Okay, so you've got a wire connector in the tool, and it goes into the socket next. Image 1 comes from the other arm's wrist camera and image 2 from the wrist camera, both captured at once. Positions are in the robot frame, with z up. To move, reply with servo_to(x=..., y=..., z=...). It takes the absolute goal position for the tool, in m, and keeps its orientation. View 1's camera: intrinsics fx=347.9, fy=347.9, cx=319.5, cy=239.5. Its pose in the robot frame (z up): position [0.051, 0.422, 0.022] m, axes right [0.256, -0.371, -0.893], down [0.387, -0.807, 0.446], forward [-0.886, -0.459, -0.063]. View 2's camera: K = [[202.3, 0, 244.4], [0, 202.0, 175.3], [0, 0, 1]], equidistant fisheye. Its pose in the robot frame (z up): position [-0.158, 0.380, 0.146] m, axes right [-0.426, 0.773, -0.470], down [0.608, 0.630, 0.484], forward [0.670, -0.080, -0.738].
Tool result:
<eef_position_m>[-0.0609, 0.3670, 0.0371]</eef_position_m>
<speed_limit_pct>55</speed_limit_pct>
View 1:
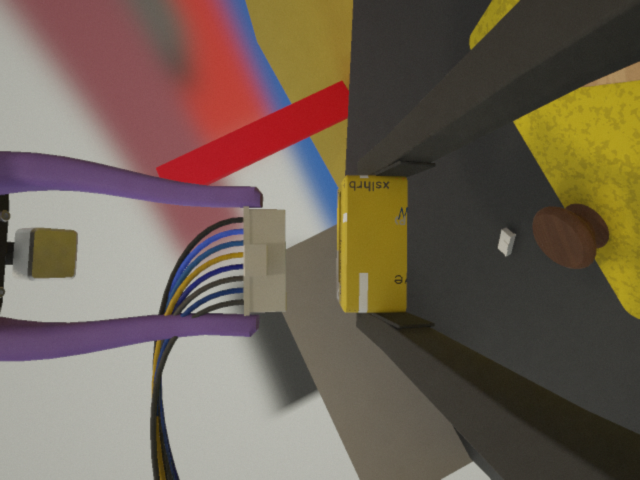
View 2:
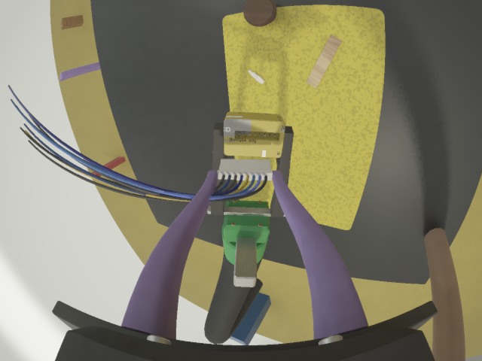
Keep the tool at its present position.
servo_to(x=-0.0609, y=0.3670, z=0.0371)
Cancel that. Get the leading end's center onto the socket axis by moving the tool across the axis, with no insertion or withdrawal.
servo_to(x=-0.0765, y=0.3679, z=0.0328)
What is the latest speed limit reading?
55%
